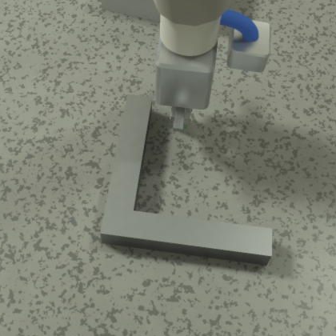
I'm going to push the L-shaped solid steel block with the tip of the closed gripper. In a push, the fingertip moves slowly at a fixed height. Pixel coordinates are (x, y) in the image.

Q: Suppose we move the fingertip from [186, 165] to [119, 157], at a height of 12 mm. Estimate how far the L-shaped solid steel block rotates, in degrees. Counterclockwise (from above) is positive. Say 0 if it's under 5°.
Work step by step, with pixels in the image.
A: In the image, it goes mostly left.
The center of mass is at [158, 196].
The push's line passes above the center of mass.
Pushing left, above the center of mass, turns it counterclockwise.
Answer: 12
